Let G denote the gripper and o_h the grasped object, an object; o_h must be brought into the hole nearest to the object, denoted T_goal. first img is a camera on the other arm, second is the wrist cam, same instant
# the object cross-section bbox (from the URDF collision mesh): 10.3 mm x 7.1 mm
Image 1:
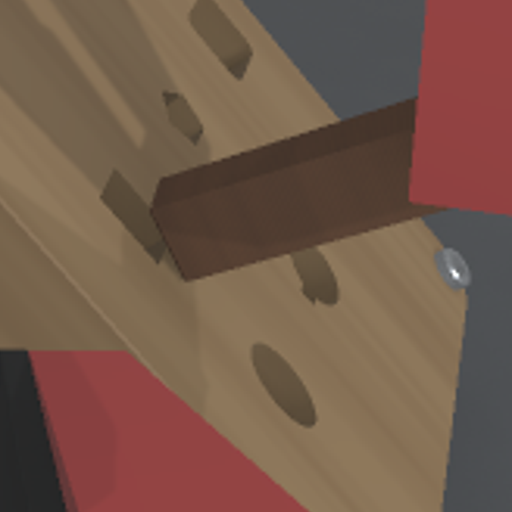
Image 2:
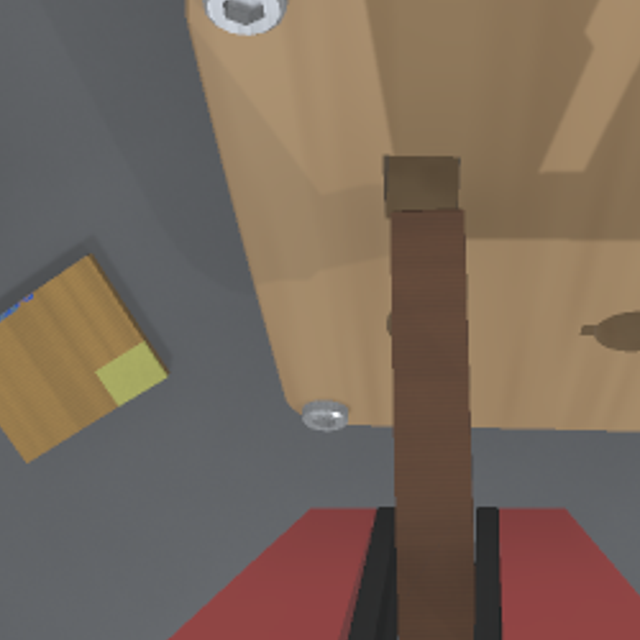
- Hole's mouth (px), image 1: (136, 215)
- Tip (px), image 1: (170, 231)
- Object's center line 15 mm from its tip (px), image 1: (296, 193)
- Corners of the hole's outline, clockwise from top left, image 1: (114, 167), (172, 233), (158, 265), (99, 197)
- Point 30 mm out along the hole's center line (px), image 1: (359, 76)
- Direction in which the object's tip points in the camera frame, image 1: [-0.82, 0.25, 0.51]
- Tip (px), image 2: (429, 225)
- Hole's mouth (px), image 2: (421, 189)
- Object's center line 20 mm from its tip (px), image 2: (433, 421)
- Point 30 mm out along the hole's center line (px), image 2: (411, 474)
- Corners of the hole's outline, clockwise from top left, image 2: (382, 155), (460, 156), (457, 220), (385, 219)
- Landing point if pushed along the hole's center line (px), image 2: (430, 213)
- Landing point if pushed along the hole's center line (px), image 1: (160, 237)
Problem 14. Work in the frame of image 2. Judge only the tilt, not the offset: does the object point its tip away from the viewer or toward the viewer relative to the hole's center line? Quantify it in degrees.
15.8° toward
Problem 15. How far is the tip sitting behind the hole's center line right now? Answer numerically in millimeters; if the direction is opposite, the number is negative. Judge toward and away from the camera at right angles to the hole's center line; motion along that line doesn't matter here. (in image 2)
4.0
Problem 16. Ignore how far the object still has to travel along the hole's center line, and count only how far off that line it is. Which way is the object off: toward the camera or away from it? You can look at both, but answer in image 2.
Away from the camera, 4.0 mm.
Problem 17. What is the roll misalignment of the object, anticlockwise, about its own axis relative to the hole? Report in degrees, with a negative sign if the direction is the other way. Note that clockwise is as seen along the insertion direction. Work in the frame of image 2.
3.1
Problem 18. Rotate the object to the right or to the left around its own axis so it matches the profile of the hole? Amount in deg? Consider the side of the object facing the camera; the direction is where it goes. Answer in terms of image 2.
3.1° right
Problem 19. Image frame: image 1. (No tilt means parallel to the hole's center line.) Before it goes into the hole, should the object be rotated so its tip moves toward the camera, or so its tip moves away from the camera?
It should be rotated so its tip moves away from the camera.
